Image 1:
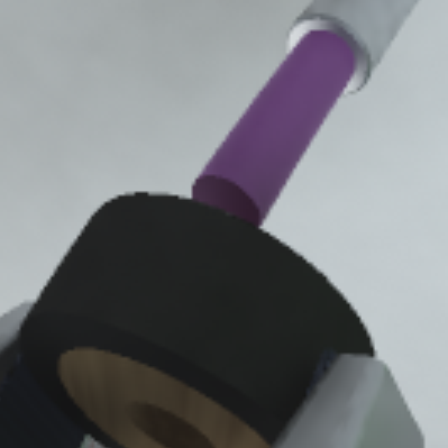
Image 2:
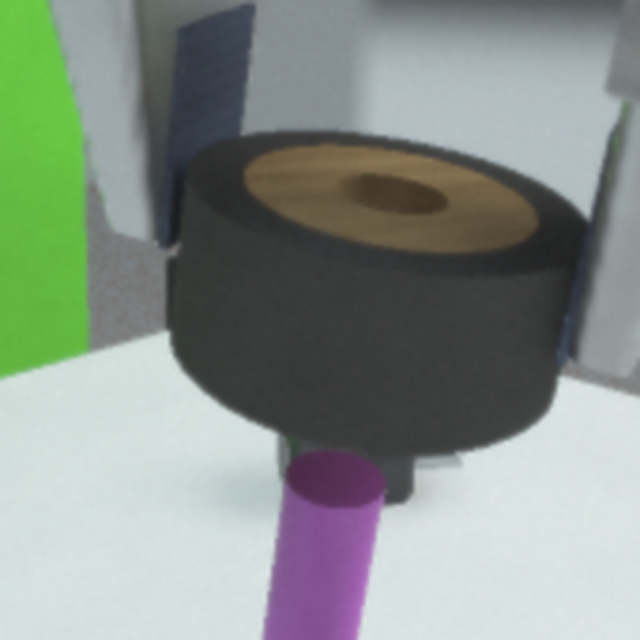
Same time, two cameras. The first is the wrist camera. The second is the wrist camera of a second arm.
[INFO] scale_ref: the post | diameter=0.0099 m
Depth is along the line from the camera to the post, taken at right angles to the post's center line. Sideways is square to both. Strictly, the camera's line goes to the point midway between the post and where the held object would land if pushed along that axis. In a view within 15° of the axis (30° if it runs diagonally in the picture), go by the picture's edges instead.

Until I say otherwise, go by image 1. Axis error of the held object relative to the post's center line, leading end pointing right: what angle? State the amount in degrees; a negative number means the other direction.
-1

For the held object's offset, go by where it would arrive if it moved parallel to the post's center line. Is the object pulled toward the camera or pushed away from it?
pushed
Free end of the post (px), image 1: (225, 207)
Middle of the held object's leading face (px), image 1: (226, 309)
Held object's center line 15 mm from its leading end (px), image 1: (178, 413)
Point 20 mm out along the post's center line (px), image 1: (151, 331)
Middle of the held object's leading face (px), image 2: (364, 357)
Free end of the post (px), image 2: (335, 478)
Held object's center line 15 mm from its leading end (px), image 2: (388, 218)
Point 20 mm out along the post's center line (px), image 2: (365, 294)
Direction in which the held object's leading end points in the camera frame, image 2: [-0.17, 0.92, 0.35]
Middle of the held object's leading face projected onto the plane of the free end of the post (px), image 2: (351, 436)
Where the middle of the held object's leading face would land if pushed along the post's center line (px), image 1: (256, 254)
